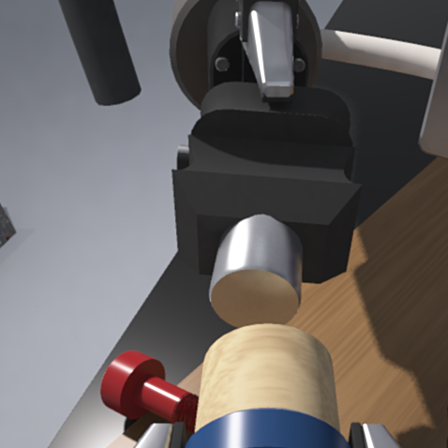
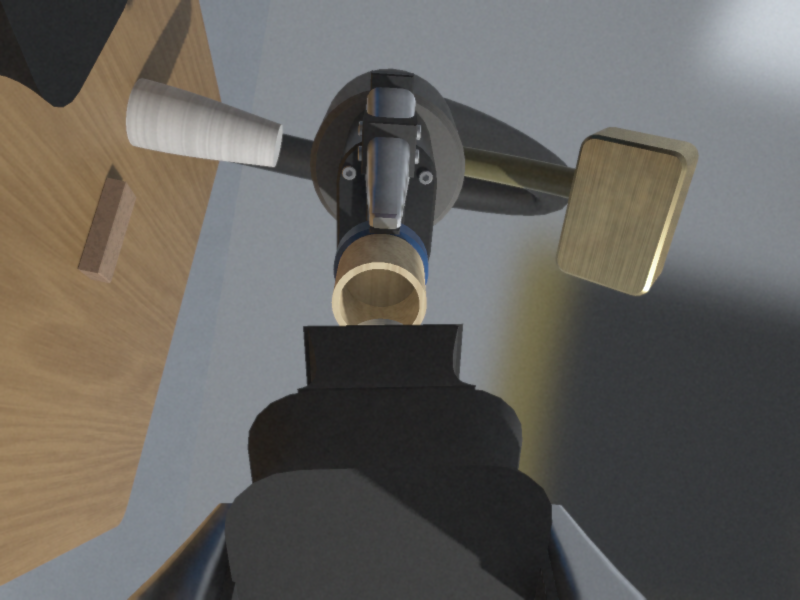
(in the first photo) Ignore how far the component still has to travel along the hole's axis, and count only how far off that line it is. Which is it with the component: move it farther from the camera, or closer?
Move it farther from the camera, 1 mm.

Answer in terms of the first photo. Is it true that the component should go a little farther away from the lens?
Yes

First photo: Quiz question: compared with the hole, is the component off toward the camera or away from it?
Toward it

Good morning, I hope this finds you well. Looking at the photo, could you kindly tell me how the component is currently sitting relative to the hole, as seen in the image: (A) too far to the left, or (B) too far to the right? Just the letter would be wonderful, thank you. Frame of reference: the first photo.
A

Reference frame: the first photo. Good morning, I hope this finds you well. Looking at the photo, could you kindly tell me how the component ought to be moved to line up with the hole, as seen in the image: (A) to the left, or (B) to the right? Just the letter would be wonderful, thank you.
B

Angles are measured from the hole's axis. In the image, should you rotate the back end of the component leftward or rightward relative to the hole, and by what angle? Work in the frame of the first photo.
Leftward, 3.7°

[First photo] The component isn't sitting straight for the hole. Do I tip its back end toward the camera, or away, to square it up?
Away

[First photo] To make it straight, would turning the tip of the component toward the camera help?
Yes
